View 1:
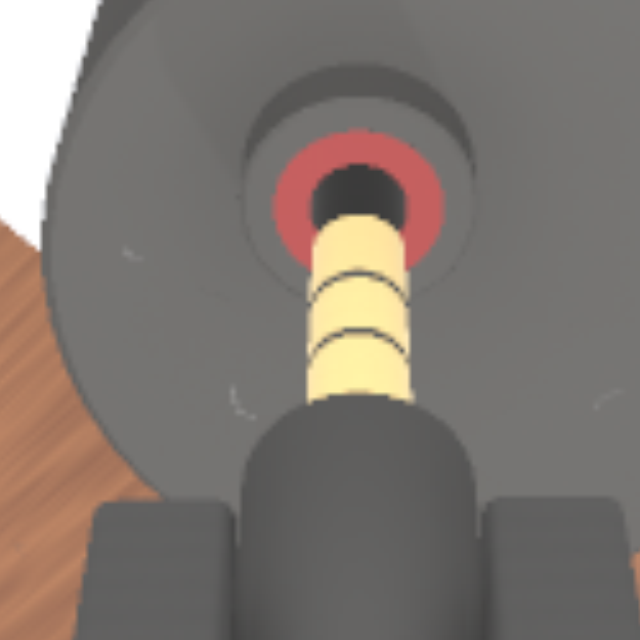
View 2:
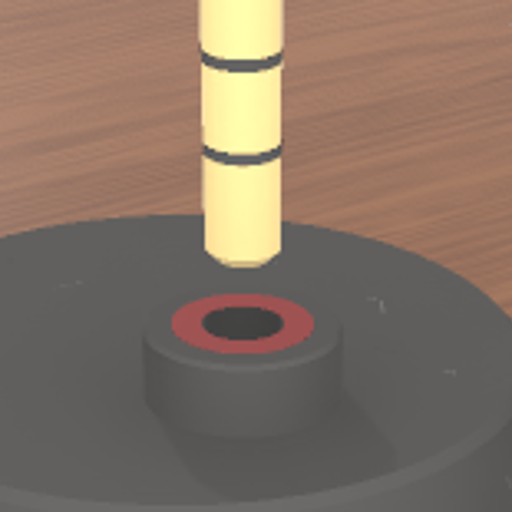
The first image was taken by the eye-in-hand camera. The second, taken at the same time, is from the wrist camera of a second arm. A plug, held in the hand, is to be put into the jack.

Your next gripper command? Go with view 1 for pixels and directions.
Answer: It's lined up and straight, so guide it straight in.
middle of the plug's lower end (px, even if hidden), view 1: (358, 249)
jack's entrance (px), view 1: (358, 208)
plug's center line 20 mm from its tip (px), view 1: (358, 400)
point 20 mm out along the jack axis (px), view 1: (360, 349)
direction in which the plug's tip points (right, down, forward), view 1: [0.02, -0.59, 0.81]
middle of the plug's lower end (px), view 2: (243, 256)
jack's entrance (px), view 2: (242, 323)
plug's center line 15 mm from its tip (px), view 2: (241, 78)
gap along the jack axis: 5.8 mm
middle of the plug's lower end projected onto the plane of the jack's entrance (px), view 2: (243, 322)
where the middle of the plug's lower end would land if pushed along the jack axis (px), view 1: (358, 211)
